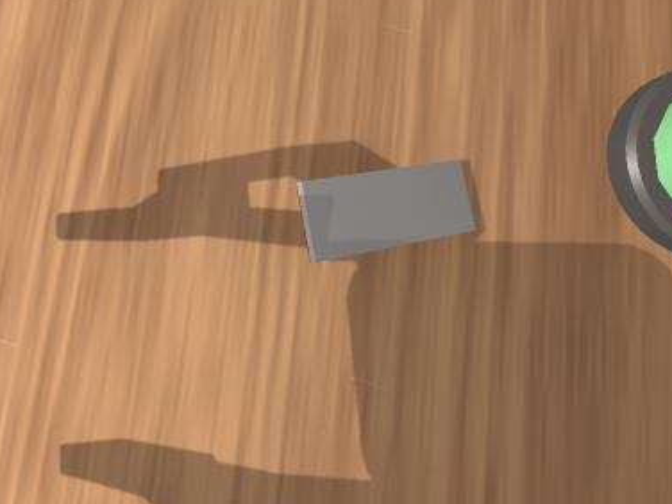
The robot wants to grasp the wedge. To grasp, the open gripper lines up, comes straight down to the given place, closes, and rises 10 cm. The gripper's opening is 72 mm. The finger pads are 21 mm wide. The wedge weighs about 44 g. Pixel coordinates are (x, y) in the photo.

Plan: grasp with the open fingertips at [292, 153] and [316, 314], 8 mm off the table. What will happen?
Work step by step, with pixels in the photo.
Way in: clear.
The fingers overlap it by 26 mm from their tips.
Width at the pads: 33 mm
Once gripped, the pads press on it head-on.
Weight: about 44 g
Center of mass: [364, 212], 25 mm horizontally from the middle of where it's gripped
The pads can hold that.
Answer: It's held firmly, and lifts cleanly.
